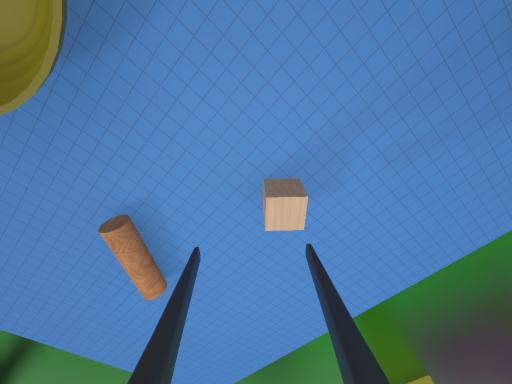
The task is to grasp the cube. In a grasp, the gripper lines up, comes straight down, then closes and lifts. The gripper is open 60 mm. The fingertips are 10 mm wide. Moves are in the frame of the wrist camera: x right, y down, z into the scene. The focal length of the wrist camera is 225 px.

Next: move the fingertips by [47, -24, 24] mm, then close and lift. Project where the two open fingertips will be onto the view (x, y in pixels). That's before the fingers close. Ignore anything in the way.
[278, 206] and [367, 203]

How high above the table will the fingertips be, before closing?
12 mm

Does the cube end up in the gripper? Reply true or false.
false

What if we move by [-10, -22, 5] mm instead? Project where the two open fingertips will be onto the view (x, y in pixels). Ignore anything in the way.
[184, 212] and [286, 209]

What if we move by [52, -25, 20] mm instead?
[286, 205] and [377, 202]

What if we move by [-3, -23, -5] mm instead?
[191, 211] and [301, 208]
